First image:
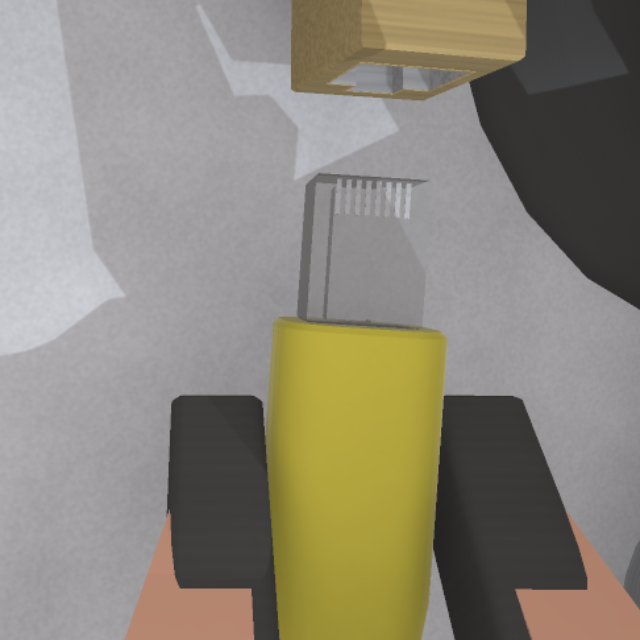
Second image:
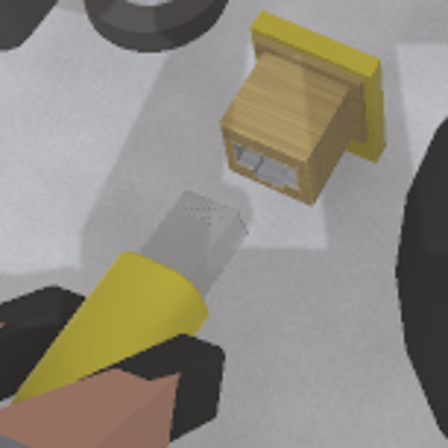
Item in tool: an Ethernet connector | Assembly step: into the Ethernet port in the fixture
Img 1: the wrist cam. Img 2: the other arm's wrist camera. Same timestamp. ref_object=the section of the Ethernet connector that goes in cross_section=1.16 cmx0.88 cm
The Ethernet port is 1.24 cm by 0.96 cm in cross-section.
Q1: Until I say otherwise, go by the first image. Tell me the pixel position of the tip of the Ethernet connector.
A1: [366, 181]

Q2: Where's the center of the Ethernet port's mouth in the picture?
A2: [397, 77]

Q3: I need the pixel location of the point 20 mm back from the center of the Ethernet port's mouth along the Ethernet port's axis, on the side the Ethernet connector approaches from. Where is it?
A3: [394, 268]

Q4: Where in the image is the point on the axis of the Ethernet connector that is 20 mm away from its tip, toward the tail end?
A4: [352, 371]

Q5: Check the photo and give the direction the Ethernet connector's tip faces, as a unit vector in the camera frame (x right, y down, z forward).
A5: [0.07, -1.00, -0.01]

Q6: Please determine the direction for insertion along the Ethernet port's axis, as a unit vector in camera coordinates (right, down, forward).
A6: [0.00, -1.00, -0.04]

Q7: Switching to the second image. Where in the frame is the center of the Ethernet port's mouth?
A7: [265, 166]

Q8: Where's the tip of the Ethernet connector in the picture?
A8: [217, 210]

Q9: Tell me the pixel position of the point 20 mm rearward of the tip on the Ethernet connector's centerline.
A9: [148, 307]

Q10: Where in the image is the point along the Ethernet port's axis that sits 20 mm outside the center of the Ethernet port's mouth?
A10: [207, 263]

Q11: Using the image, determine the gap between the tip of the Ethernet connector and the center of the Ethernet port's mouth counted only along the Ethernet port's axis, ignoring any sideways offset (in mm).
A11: 10.9

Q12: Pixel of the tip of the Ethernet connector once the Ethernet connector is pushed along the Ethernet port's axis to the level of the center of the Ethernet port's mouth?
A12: [249, 159]

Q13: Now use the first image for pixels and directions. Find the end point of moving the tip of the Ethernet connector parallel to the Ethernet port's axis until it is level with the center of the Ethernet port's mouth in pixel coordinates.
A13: [367, 76]

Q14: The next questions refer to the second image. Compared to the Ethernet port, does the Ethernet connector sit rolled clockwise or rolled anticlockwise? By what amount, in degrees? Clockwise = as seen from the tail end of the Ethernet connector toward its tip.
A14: 14° anticlockwise

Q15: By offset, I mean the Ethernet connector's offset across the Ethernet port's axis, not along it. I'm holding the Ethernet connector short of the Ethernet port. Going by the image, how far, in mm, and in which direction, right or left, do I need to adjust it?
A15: 3.1 mm, right

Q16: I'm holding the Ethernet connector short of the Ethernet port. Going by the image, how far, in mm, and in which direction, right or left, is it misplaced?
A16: 3.1 mm, left

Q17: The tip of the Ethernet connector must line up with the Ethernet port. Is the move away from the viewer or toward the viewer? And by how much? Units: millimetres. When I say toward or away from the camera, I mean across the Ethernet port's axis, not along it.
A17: 1.3 mm toward

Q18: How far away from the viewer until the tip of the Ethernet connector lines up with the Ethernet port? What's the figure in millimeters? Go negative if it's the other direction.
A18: -1.3

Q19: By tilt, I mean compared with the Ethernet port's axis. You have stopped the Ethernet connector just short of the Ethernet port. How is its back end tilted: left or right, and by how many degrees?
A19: Left, 4°

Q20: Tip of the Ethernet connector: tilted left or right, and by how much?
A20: Right by 4°
